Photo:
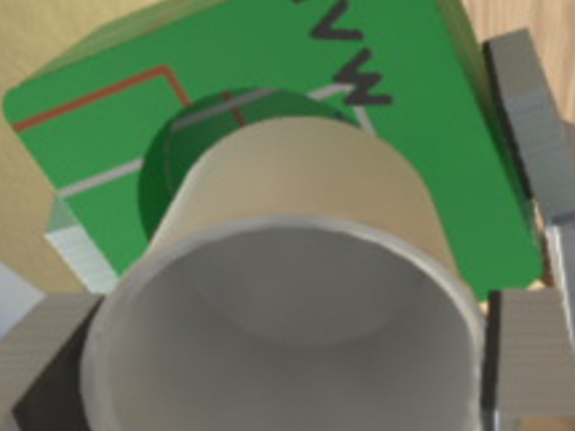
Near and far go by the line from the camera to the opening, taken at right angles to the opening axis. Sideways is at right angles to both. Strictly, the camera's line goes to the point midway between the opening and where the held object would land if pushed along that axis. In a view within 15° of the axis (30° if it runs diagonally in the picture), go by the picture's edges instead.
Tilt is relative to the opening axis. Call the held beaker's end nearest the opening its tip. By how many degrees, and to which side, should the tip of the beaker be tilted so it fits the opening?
6.7° to the right
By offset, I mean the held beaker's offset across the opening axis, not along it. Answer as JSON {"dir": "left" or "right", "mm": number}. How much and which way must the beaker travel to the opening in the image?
{"dir": "left", "mm": 6.5}
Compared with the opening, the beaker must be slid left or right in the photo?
Left
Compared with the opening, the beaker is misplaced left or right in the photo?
Right
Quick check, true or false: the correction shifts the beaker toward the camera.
False
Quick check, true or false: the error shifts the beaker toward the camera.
True
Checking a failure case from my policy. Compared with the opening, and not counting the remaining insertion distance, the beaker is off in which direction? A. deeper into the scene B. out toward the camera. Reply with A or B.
B
